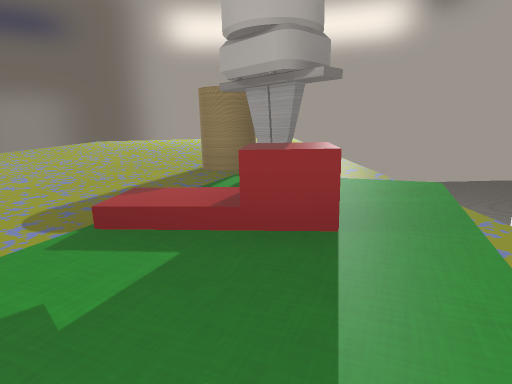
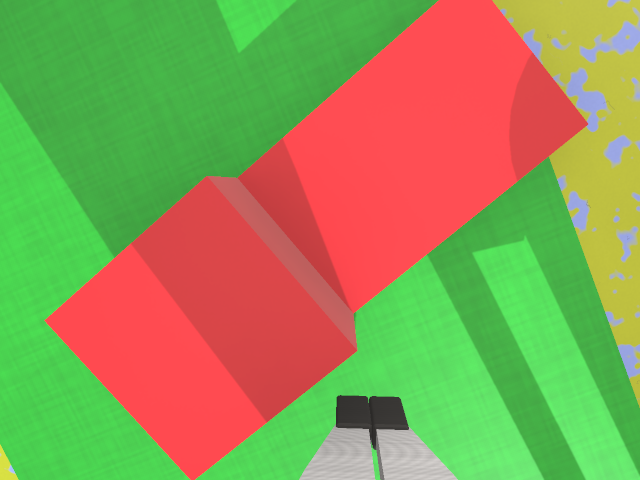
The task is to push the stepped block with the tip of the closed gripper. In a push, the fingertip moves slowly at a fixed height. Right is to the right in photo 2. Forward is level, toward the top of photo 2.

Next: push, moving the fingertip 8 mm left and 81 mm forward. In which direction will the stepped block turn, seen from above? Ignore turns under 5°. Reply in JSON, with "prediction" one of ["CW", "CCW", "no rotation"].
{"prediction": "CCW"}

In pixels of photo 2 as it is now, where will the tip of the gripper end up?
[343, 137]

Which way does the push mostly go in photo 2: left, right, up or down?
up

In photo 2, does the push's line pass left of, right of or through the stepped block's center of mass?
Right of it
